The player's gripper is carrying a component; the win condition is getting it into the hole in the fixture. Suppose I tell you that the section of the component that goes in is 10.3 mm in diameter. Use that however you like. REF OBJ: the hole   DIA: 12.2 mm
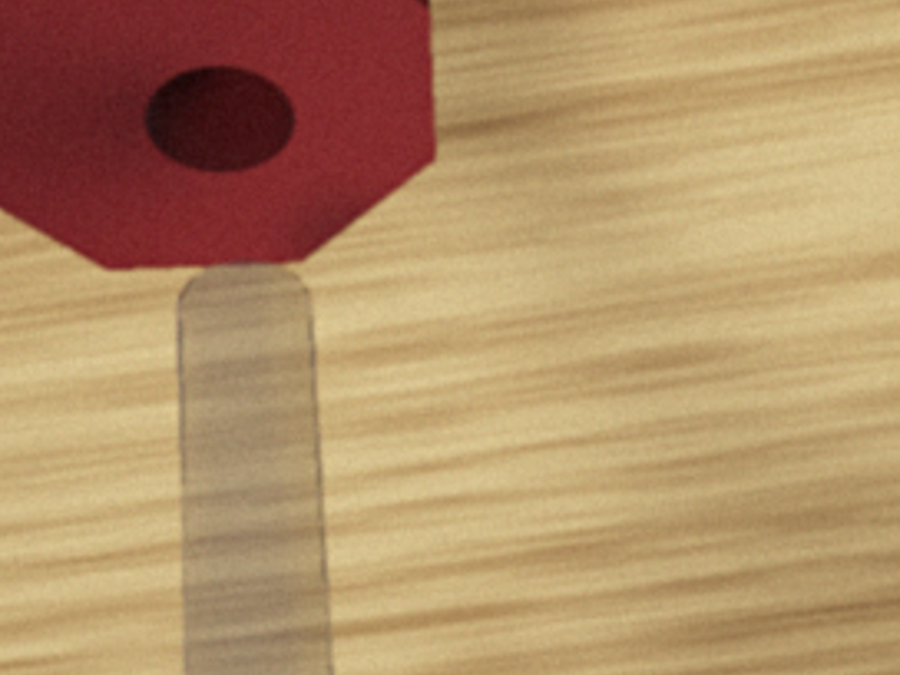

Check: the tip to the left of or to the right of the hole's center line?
right

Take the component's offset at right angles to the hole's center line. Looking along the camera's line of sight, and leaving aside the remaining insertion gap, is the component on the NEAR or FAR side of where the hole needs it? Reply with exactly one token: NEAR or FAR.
NEAR

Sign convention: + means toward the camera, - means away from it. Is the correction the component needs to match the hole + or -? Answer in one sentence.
The correction is -.

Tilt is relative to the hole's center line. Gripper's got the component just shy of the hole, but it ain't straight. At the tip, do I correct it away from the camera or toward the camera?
Away

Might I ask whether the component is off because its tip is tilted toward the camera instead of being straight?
Yes

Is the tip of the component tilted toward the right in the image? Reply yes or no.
no

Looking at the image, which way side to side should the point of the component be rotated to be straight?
Right

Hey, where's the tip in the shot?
(244, 294)

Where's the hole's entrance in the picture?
(220, 120)

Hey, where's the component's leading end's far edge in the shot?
(242, 327)

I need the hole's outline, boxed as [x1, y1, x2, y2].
[145, 65, 295, 172]

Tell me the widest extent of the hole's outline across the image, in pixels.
150 px

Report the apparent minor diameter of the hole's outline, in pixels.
106 px

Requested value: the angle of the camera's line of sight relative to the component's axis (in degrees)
56.8°

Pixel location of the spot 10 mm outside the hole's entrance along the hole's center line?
(217, 210)

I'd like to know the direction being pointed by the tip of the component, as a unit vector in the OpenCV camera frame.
[-0.04, -0.79, 0.61]

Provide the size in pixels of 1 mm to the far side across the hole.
8.8

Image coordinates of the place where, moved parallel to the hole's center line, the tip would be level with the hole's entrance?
(246, 114)
